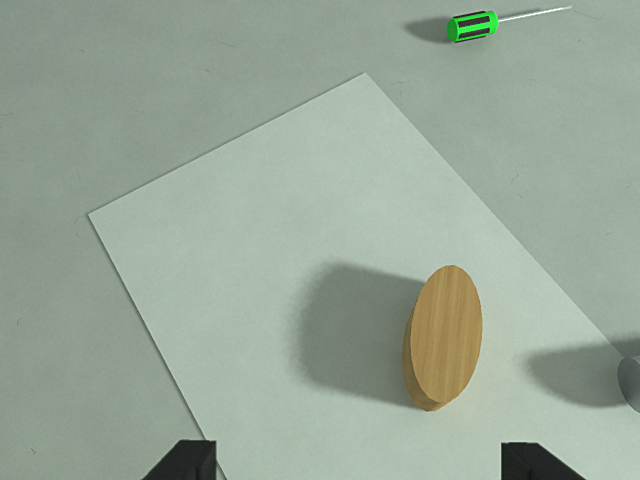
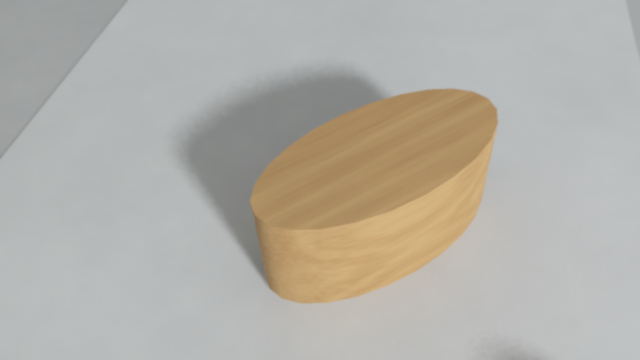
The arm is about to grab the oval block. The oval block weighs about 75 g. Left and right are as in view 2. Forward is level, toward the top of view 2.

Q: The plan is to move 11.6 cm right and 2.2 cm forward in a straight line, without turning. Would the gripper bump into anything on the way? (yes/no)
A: no
